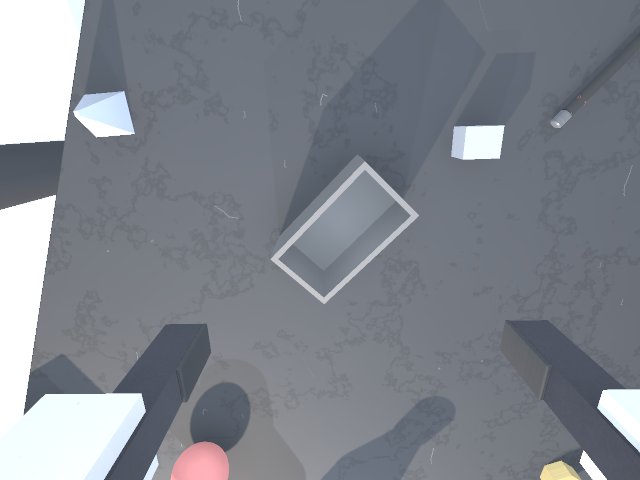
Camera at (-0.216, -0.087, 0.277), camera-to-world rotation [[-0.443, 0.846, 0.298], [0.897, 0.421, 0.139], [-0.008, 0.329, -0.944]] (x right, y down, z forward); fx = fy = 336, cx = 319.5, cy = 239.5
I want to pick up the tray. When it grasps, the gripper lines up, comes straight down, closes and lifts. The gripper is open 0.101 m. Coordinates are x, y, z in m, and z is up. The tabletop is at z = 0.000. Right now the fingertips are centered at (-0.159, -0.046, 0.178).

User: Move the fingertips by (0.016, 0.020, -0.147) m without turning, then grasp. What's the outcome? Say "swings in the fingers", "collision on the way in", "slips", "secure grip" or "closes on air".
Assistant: collision on the way in
